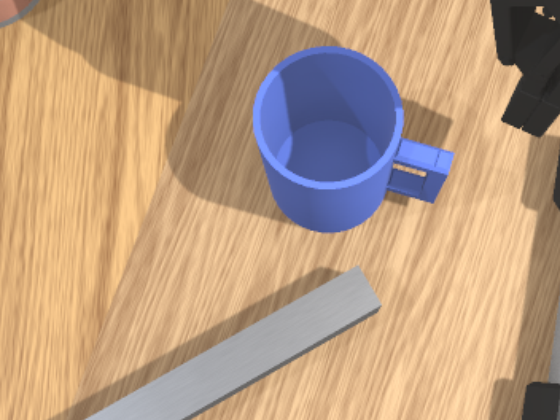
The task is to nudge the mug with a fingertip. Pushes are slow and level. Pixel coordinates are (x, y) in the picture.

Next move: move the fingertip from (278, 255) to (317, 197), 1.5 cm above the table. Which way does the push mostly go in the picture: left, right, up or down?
up

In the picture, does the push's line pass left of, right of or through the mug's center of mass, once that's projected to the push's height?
Through it

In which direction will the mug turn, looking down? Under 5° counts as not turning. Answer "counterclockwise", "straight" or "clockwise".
straight
